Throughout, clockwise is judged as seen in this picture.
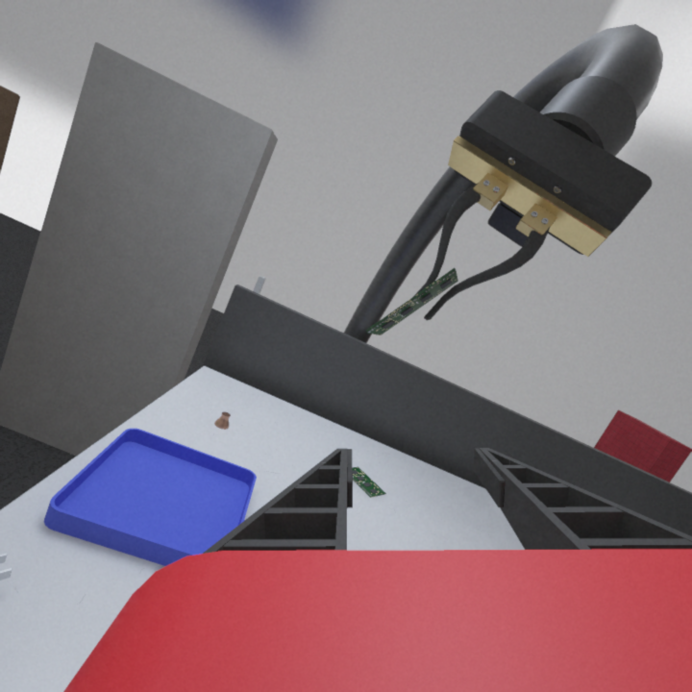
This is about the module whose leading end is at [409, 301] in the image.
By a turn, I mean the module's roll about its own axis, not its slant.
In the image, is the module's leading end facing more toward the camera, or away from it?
toward

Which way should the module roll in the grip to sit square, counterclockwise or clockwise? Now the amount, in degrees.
17 deg counterclockwise

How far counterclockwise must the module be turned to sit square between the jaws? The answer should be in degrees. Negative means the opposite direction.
17
